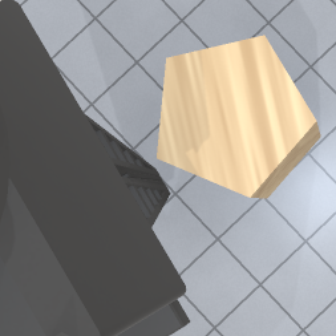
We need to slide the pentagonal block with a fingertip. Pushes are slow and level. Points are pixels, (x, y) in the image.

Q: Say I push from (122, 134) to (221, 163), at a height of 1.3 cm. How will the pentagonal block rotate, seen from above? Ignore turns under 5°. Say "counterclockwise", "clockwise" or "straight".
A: counterclockwise

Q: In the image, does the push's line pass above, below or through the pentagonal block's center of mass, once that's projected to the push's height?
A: Below it

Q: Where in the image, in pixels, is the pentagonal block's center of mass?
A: (242, 123)
